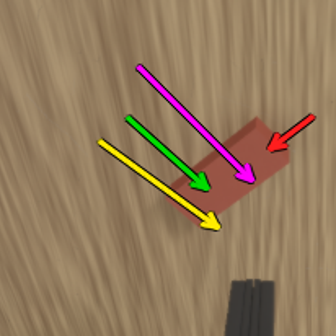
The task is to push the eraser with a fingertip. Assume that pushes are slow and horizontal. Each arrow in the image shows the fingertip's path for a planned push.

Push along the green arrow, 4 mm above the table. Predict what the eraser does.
It slides, and turns counterclockwise by about 30° (seen from above).
